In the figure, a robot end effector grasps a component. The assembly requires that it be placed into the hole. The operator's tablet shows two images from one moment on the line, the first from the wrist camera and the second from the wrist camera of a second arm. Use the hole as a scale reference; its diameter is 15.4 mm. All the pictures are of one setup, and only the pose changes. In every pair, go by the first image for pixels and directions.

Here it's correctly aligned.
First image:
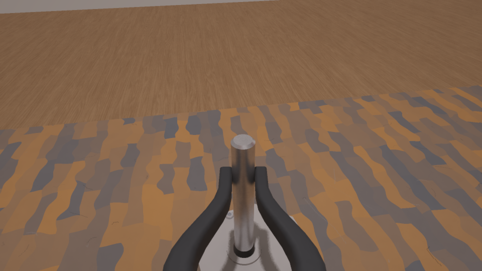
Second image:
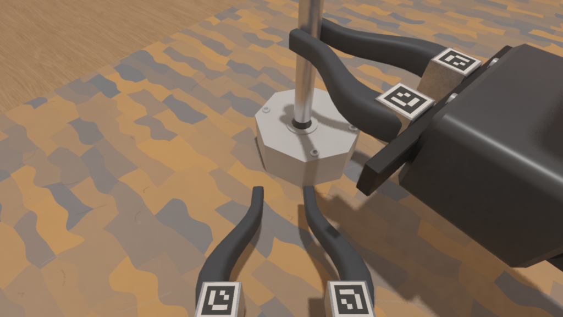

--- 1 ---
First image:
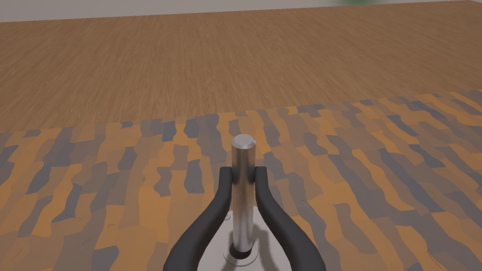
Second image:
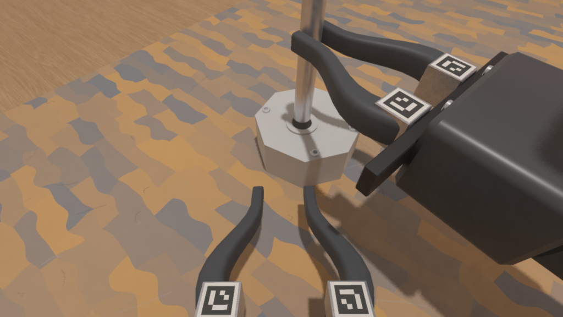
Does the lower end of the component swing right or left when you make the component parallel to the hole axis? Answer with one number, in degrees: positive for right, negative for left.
1
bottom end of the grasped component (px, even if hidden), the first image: (242, 245)
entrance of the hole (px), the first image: (240, 249)

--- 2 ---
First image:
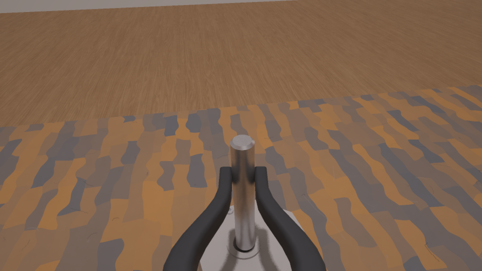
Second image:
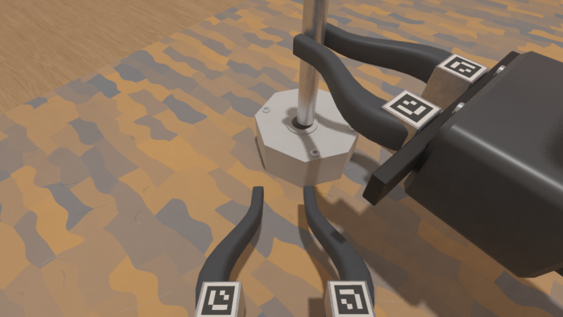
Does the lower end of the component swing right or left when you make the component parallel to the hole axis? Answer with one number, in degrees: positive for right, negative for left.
-1
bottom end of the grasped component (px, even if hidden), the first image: (245, 243)
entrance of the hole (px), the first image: (243, 242)

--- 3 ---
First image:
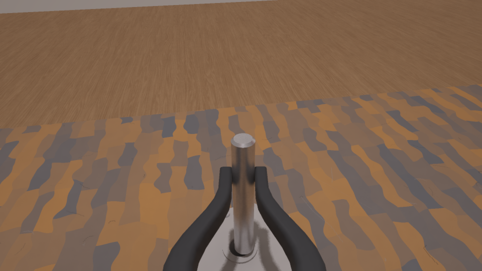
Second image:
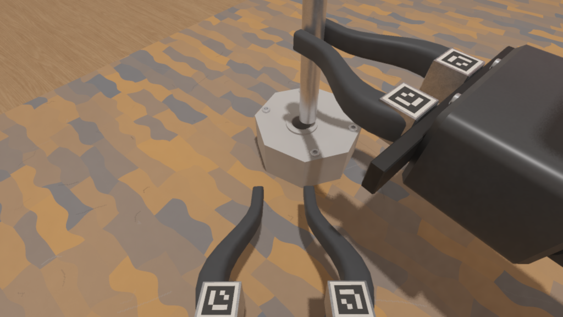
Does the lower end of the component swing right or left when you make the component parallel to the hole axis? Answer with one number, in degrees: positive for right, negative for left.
0
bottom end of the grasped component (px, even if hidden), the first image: (243, 247)
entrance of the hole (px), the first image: (239, 246)

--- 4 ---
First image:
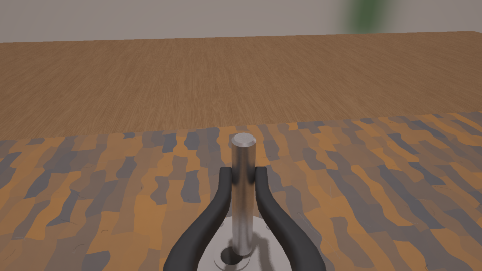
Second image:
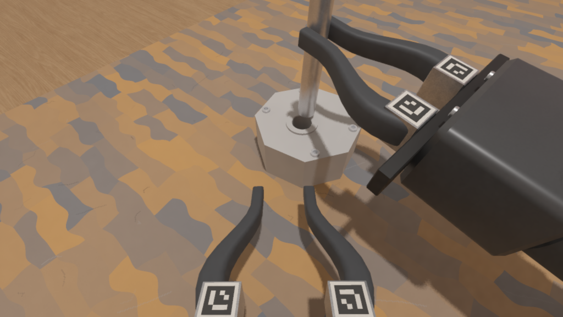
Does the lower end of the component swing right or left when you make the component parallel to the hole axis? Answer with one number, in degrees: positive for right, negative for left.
0
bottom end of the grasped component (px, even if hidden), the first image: (242, 248)
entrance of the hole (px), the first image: (231, 255)

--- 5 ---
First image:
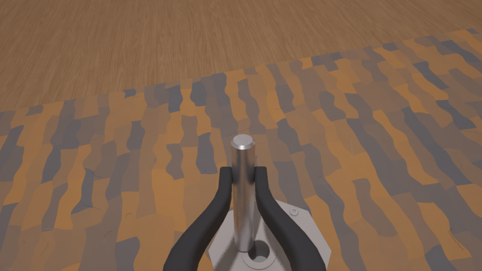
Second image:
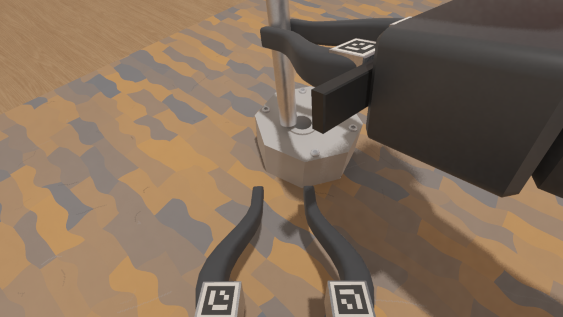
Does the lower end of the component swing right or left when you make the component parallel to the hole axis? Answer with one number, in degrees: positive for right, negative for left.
6
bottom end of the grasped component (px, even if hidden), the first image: (244, 244)
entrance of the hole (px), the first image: (258, 250)
